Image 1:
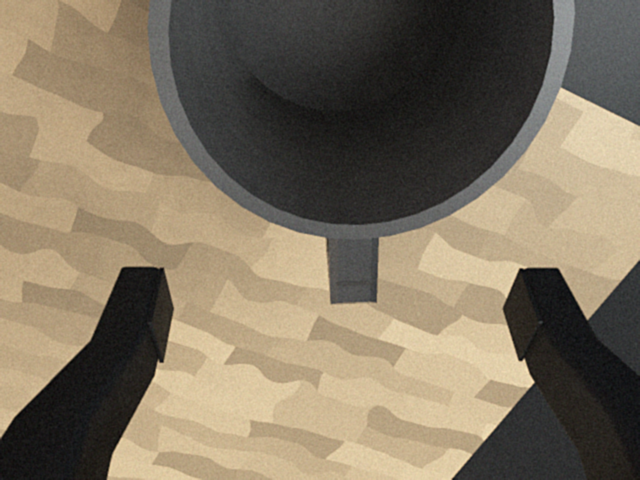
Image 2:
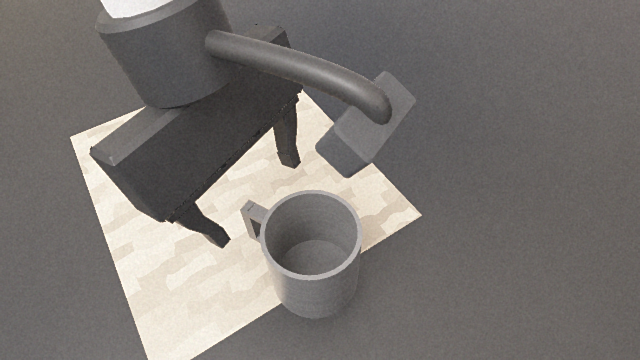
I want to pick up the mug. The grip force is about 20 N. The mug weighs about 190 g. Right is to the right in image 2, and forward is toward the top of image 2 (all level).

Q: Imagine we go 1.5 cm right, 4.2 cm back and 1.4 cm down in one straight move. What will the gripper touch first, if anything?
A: The mug
